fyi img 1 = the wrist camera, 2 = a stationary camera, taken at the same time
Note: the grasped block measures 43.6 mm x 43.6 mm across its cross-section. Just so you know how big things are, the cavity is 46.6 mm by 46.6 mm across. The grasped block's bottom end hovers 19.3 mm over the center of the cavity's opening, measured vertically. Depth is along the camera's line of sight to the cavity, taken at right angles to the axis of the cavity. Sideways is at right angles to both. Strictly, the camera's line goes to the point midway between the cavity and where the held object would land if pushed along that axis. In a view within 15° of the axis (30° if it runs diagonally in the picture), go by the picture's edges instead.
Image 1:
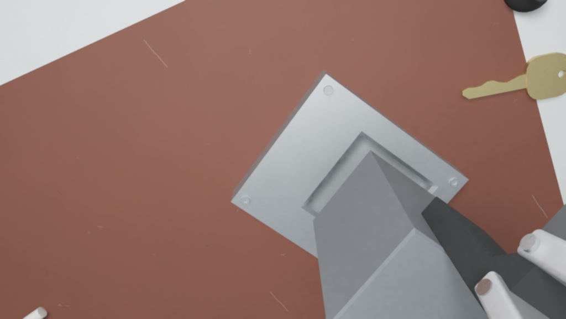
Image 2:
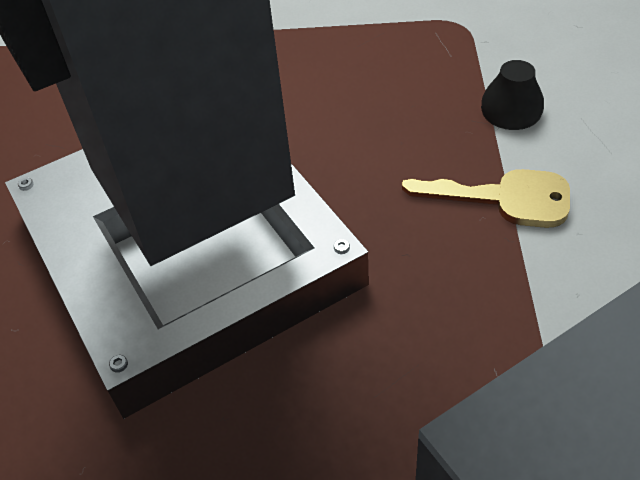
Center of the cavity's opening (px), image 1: [369, 197]
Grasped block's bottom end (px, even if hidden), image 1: [376, 210]
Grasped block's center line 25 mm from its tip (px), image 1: [387, 234]
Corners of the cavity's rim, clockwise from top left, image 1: [362, 136], [433, 187], [375, 253], [306, 206]
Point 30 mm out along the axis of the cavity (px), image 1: [380, 222]
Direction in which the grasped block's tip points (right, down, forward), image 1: [0.00, -0.32, 0.95]
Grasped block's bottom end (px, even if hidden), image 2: [191, 184]
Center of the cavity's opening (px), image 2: [200, 231]
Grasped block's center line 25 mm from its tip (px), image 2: [172, 117]
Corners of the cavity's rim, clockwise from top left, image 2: [100, 217], [233, 156], [305, 246], [161, 321]
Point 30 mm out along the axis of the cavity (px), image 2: [180, 160]
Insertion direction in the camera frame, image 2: [0.06, 0.64, 0.76]
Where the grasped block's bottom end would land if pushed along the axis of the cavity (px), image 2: [203, 228]
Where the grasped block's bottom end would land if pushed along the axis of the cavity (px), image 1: [369, 194]
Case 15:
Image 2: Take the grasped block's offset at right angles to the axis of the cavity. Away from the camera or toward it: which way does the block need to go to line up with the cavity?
toward
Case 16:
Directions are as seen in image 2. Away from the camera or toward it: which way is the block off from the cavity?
away
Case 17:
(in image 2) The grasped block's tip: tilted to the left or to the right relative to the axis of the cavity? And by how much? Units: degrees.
0 deg
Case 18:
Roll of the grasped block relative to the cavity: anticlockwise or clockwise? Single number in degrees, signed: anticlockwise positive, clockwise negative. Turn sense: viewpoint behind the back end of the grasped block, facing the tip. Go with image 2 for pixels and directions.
0
